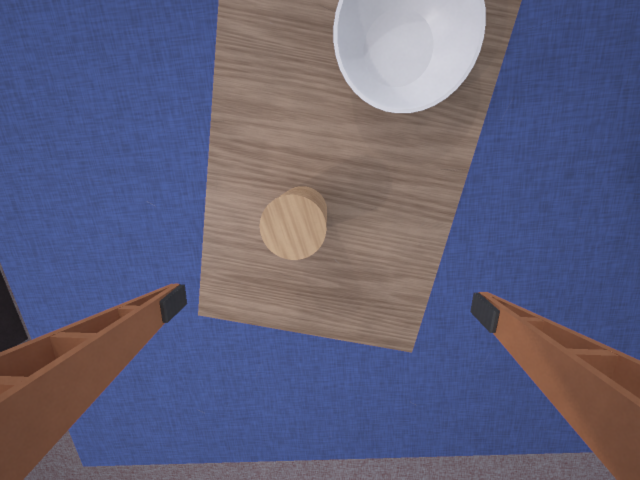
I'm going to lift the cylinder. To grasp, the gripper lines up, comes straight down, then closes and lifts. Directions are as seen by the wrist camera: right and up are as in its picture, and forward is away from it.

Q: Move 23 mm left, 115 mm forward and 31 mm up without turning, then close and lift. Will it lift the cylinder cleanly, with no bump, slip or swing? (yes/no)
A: yes

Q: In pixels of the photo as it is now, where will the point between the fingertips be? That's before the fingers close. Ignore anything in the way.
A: [294, 228]

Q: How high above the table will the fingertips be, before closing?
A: 78 mm
